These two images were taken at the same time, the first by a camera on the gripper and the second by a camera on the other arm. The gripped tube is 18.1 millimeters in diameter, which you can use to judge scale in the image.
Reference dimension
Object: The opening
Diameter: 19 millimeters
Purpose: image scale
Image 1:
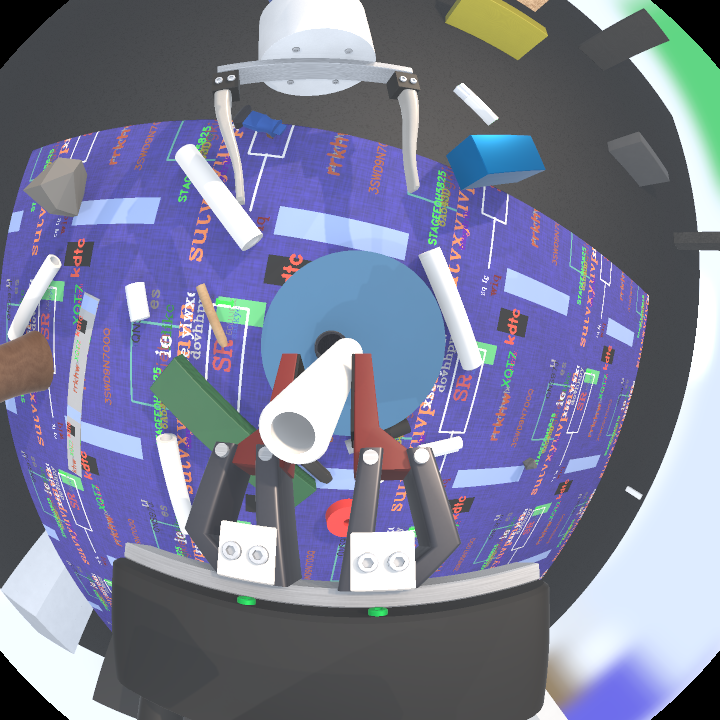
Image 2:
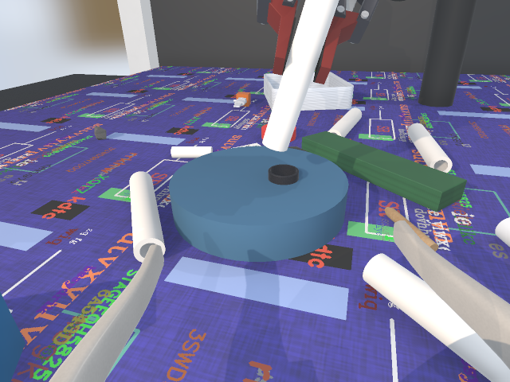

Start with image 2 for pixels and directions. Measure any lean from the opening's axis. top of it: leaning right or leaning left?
right
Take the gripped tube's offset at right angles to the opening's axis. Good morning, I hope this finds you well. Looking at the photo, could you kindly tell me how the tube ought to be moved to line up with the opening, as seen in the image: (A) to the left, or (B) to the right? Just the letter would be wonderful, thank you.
B
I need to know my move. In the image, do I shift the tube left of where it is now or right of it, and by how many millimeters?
Right of it, 6.4 mm
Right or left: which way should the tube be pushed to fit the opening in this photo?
It should be pushed to the right.
